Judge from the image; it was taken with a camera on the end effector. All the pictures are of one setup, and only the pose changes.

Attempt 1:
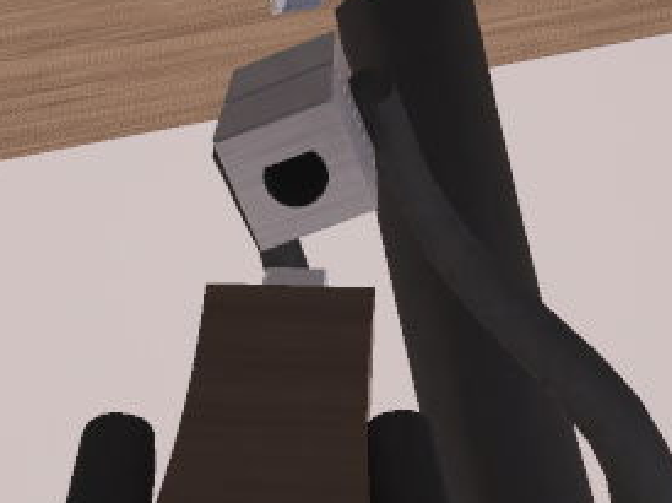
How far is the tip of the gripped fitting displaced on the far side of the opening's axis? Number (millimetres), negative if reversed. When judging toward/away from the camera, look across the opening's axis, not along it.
2.7

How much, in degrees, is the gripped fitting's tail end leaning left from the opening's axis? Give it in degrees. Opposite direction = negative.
1

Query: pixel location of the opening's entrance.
(295, 176)

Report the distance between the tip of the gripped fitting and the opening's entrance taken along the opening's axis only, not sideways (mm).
25.3

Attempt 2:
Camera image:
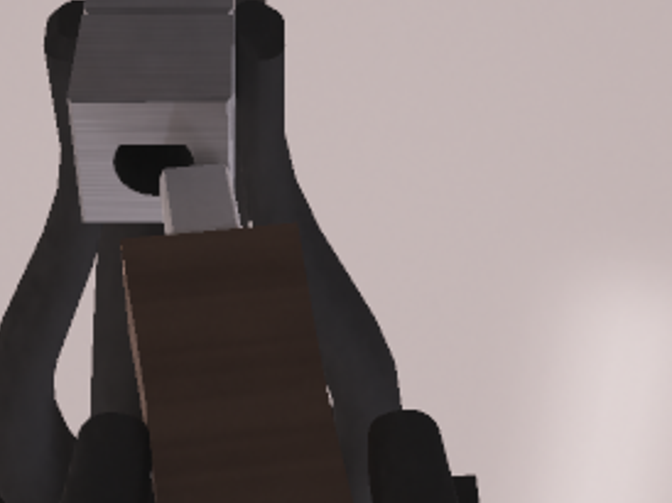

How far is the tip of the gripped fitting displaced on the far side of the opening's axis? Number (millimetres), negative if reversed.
1.2

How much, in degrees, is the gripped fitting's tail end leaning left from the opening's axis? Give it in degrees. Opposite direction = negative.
-8

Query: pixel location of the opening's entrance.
(153, 164)

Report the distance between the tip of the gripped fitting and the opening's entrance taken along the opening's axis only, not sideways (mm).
0.6
